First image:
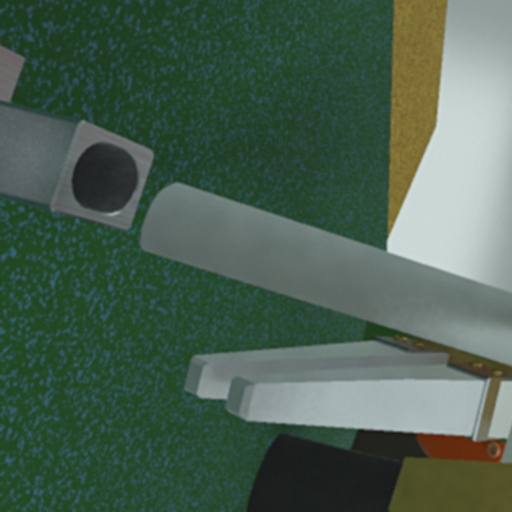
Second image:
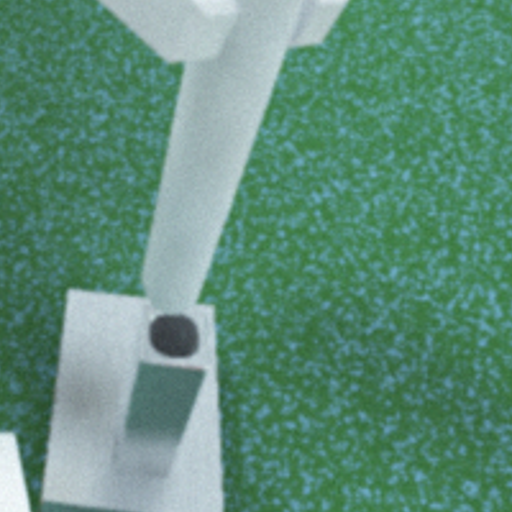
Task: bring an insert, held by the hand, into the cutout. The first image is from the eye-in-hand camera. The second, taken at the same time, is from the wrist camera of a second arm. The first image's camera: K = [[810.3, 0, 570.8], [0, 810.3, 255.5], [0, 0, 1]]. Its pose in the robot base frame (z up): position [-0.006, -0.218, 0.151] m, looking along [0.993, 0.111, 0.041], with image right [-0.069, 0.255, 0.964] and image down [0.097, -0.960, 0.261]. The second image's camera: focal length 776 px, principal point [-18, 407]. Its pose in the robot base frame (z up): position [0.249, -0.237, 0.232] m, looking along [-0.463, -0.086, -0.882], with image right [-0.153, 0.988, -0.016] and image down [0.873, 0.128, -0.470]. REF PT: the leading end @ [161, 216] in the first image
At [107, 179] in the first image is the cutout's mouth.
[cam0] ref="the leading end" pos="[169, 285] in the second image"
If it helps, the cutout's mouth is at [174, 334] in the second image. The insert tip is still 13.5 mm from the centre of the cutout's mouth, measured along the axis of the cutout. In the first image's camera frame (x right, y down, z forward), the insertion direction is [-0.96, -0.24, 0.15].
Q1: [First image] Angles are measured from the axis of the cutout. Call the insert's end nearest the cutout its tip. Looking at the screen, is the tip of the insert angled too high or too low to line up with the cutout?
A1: Too high

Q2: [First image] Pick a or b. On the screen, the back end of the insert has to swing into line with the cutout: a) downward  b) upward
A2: b

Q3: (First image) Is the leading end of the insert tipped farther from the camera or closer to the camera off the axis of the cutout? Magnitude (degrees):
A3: Closer, 19°

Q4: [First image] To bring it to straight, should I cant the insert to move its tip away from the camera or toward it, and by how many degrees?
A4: Tip away from the camera, 19°

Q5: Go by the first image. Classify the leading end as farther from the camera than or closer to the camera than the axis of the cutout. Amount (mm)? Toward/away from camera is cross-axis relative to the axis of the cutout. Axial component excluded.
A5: Closer, 2 mm

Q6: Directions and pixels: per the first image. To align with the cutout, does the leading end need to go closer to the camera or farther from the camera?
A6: Farther

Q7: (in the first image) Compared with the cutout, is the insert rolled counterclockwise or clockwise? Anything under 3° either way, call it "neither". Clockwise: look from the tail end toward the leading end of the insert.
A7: Counterclockwise

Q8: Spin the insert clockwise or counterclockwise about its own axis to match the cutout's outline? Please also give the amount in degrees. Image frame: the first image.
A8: Clockwise, 21°

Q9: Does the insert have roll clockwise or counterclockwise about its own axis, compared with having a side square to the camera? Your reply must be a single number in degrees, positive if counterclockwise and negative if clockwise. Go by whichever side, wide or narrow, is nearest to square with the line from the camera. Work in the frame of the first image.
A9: 21

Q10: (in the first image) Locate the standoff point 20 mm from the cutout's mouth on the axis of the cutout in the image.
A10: [208, 205]

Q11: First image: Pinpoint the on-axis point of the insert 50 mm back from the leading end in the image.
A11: [441, 306]

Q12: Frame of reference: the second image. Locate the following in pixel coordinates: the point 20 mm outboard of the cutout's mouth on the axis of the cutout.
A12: [193, 270]

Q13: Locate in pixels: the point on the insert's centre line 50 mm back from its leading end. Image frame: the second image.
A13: [210, 137]

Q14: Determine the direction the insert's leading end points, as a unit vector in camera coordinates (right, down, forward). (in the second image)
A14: [0.09, 0.35, 0.93]

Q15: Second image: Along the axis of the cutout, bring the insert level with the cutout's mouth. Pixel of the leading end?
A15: [158, 327]

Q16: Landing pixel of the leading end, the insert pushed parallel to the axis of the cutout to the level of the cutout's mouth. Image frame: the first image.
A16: [93, 198]

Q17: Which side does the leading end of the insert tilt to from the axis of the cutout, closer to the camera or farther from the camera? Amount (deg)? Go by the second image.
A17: Farther, 19°

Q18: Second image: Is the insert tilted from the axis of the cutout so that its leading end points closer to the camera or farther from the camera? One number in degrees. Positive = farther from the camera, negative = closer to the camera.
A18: 19
